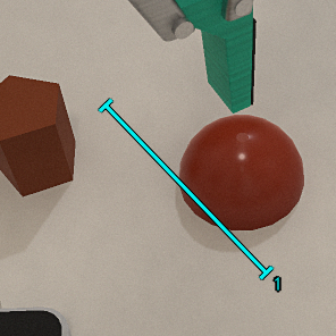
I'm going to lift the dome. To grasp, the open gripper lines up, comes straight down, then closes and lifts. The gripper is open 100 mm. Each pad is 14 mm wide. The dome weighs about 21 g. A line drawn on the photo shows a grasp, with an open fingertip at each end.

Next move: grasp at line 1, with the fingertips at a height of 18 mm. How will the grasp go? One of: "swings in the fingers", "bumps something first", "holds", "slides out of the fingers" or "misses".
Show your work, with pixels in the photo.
Open fingertips: (105, 105) and (266, 272)
Way in: clear.
Between the pads: nothing. They close 3 mm to the side of it.
Answer: misses
